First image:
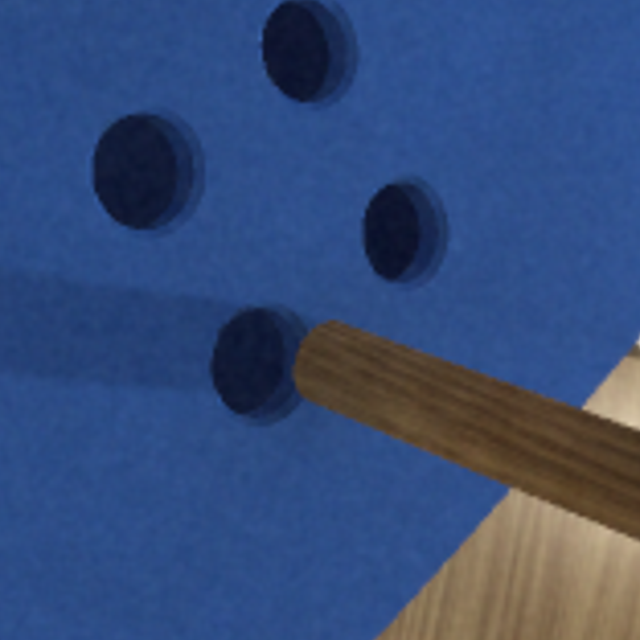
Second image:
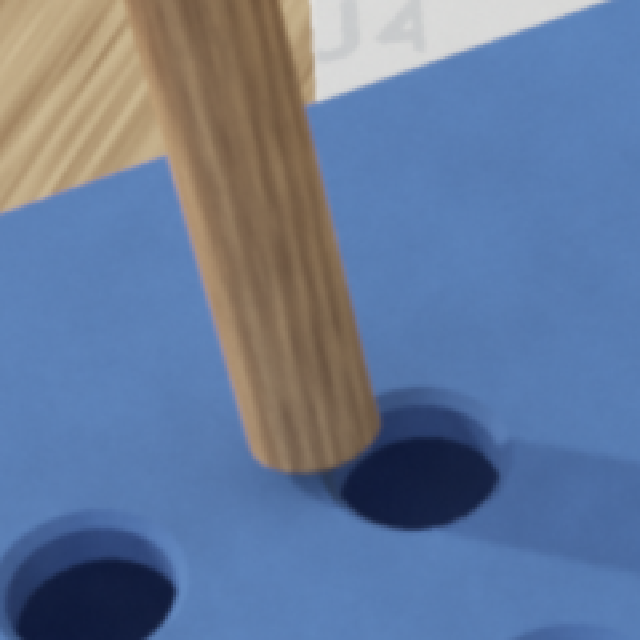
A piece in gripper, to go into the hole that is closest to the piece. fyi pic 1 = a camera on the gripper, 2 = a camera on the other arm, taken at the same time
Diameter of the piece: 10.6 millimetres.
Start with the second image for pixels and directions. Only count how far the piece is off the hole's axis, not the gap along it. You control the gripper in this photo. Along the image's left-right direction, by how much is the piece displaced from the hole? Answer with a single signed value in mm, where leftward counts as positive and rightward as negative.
+7.7 mm
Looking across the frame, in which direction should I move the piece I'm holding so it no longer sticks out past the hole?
To the right.
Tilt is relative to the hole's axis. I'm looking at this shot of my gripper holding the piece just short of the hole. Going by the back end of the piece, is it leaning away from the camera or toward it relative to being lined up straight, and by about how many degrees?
Away from the camera, 13°
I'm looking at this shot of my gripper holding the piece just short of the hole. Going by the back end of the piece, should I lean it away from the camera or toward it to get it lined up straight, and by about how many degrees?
Toward the camera, 13°
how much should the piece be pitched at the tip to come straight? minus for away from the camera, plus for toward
-13°
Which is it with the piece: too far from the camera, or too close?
Too far from the camera, 2.3 mm.
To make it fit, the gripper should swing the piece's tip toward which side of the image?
Left
